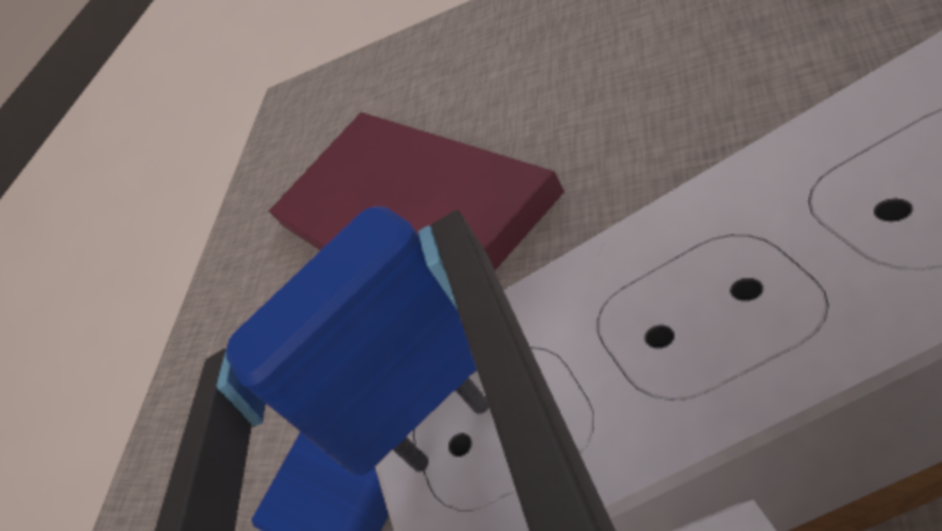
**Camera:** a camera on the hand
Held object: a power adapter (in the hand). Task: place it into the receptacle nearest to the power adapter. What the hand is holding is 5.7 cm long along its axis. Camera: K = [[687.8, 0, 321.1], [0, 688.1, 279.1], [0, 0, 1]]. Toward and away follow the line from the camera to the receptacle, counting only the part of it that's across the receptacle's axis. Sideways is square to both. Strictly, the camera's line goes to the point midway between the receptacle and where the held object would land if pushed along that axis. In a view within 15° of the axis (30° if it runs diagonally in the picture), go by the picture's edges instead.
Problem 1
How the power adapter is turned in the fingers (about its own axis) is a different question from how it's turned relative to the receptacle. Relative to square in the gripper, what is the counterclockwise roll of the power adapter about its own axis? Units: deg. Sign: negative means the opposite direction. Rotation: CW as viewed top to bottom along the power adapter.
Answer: 21
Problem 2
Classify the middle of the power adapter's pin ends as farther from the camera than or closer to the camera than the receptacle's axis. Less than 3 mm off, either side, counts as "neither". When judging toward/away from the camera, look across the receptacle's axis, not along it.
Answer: farther
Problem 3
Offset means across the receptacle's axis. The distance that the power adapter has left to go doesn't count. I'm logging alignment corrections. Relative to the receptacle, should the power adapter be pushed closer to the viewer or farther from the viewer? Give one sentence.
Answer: It should be pushed closer to the viewer.
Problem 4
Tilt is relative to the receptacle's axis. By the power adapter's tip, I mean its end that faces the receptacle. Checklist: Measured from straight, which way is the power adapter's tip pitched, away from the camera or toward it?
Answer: The tip is pitched 2° toward the camera.
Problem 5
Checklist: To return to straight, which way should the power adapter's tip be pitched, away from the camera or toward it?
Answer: The tip should be pitched 2° away from the camera.
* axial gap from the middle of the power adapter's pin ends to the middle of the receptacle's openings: 0.8 mm
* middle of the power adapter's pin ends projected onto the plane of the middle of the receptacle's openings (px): (453, 437)
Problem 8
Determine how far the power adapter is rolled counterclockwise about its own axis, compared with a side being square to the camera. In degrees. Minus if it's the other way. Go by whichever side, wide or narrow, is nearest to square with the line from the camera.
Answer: 0
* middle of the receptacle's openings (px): (496, 424)
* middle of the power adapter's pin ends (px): (451, 435)
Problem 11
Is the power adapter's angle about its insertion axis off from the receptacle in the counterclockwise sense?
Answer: Yes.
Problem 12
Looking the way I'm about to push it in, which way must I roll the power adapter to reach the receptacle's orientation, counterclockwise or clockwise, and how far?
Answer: Clockwise, 18°.
